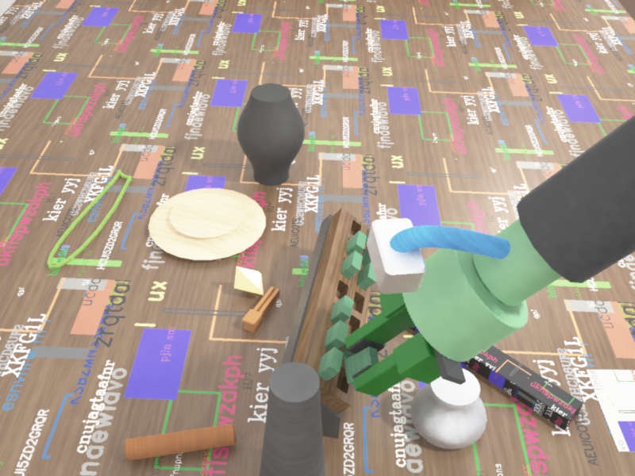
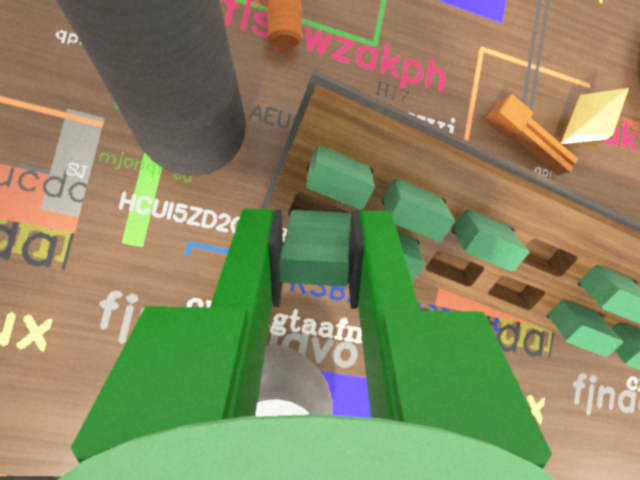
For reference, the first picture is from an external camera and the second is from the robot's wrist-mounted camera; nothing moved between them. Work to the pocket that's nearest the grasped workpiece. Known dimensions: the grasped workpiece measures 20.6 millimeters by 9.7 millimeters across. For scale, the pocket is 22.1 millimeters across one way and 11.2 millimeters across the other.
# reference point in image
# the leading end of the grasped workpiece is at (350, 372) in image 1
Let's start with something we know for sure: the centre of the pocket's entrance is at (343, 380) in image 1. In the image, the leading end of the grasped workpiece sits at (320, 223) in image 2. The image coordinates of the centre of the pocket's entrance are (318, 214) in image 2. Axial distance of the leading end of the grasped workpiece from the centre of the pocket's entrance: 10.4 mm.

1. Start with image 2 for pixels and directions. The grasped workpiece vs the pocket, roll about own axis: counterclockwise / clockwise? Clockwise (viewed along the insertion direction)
counterclockwise
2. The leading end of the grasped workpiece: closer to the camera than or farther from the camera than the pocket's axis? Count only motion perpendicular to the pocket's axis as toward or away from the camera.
closer
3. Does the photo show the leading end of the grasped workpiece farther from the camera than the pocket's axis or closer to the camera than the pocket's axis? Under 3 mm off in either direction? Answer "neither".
neither
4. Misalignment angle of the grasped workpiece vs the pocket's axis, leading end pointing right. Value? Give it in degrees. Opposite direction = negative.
2
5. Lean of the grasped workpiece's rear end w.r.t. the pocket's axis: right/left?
left
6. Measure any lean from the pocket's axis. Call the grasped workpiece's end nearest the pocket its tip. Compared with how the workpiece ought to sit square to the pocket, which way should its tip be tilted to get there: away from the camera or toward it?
Away from the camera
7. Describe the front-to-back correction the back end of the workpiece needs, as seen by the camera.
Leaning toward the camera
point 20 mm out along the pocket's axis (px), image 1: (359, 369)
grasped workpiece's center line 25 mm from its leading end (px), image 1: (372, 360)
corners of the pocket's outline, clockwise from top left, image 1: (340, 366), (351, 373), (347, 394), (336, 387)
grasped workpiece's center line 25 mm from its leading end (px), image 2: (314, 269)
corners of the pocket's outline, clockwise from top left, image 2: (297, 191), (351, 213), (339, 236), (286, 216)
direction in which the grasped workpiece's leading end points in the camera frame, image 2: [0.08, -0.59, 0.80]
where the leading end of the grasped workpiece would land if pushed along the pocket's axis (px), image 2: (321, 210)
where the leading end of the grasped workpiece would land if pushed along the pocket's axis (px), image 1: (341, 378)
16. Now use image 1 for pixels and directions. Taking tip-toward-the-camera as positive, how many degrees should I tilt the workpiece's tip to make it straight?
-4 degrees
